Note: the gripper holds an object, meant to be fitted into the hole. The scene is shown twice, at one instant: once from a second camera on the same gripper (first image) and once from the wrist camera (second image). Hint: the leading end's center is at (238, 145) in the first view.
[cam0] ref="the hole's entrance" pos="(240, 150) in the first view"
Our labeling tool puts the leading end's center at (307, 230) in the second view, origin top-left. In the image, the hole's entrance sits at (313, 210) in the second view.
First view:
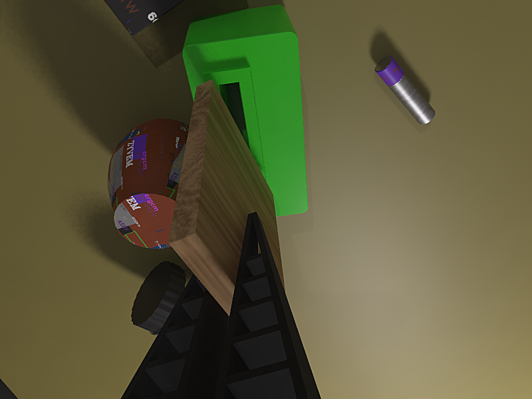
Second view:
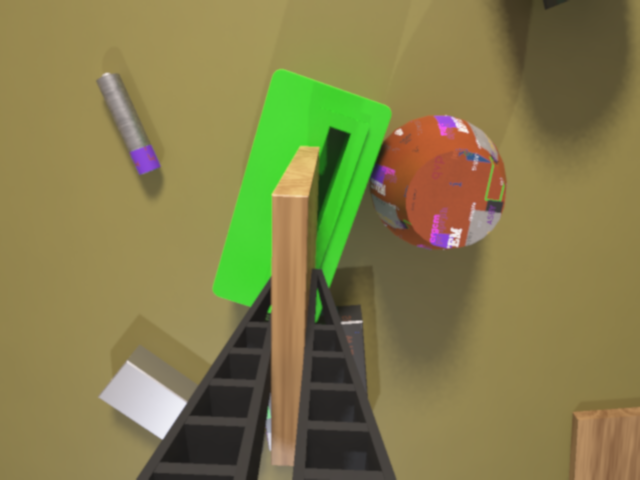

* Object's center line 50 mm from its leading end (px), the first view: (240, 221)
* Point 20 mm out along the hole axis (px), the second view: (311, 223)
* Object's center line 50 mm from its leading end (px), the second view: (299, 278)
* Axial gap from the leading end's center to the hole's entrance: 6.8 mm
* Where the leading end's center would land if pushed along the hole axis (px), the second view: (308, 226)
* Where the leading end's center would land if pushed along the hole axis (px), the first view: (238, 137)
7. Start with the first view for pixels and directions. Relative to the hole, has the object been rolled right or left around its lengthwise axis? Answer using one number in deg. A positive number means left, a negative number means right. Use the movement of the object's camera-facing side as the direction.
16
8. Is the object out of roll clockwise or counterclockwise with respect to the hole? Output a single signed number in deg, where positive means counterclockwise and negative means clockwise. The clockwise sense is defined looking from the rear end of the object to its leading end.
16
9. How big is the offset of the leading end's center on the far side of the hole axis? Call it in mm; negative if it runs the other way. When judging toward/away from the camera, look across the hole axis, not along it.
-6.5
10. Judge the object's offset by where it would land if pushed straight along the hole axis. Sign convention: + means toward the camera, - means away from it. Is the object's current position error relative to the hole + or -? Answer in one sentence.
The error is +.
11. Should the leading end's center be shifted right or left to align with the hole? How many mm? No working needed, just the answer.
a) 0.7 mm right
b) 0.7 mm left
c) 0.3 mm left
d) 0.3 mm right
a
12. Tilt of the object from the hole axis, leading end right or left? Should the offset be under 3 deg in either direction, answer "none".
none
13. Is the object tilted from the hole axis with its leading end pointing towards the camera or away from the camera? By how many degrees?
0 deg
